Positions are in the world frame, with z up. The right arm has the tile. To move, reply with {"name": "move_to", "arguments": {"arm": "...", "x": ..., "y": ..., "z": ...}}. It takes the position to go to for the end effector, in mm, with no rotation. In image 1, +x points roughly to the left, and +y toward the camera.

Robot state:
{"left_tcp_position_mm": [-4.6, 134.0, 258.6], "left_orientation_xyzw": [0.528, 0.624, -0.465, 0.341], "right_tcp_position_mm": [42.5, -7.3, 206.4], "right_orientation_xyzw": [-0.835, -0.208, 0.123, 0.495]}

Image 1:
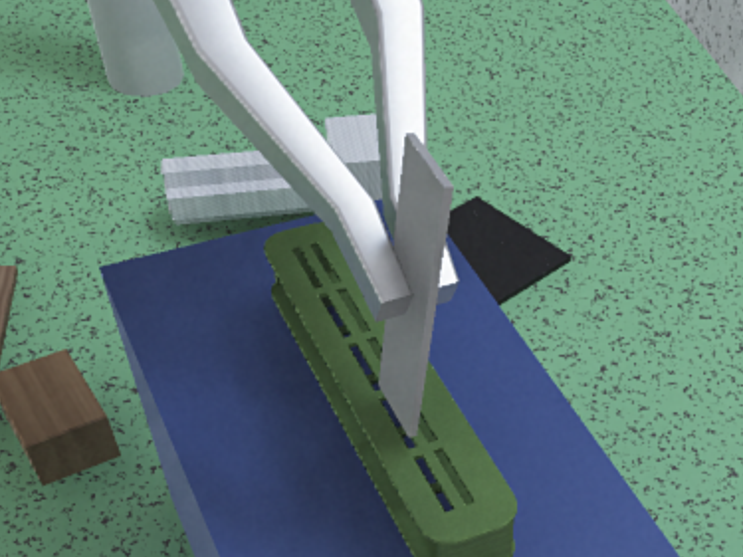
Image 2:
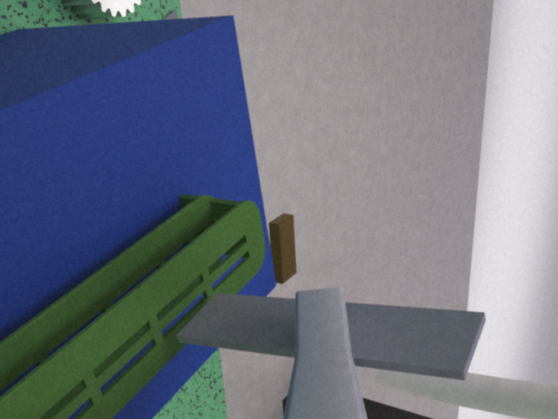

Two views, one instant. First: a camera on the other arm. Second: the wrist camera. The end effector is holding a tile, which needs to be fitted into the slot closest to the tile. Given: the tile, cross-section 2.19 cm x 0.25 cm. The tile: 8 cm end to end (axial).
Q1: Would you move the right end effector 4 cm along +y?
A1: {"name": "move_to", "arguments": {"arm": "right", "x": 42.5, "y": 32.7, "z": 206.4}}
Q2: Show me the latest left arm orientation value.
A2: [0.528, 0.624, -0.465, 0.341]
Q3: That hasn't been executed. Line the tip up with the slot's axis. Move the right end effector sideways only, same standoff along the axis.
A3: {"name": "move_to", "arguments": {"arm": "right", "x": 42.5, "y": -7.4, "z": 206.4}}
